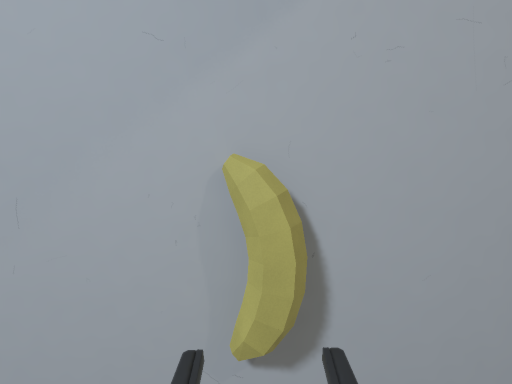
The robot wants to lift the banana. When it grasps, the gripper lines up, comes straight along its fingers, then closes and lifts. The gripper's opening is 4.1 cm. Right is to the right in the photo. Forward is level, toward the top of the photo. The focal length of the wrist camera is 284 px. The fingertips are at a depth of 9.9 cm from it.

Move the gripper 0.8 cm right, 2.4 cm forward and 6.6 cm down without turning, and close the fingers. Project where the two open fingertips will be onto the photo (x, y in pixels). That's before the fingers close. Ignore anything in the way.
(240, 248) and (311, 247)

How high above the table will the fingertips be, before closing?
0.6 cm

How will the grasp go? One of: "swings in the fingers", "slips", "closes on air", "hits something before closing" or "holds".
holds

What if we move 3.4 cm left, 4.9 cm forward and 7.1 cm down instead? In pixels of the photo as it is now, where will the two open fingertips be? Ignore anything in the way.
(170, 206) and (238, 204)

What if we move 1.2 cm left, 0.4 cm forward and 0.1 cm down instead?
(170, 341) and (287, 339)
